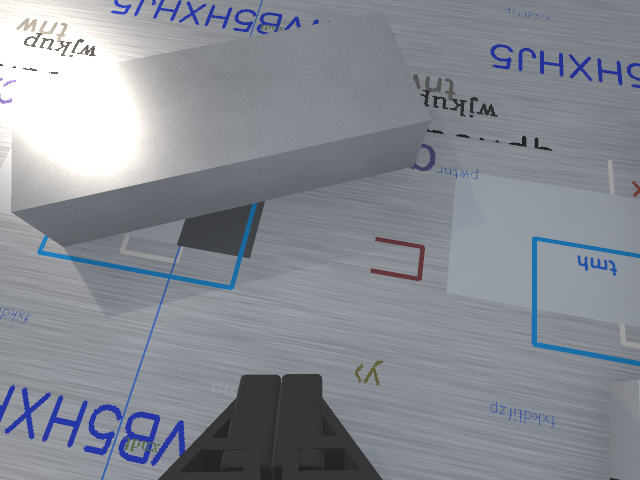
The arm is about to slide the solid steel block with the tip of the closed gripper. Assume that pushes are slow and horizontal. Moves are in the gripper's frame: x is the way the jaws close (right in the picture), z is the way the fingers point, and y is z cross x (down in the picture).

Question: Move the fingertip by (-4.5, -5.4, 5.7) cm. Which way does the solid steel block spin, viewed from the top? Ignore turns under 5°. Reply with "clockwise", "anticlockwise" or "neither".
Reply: clockwise
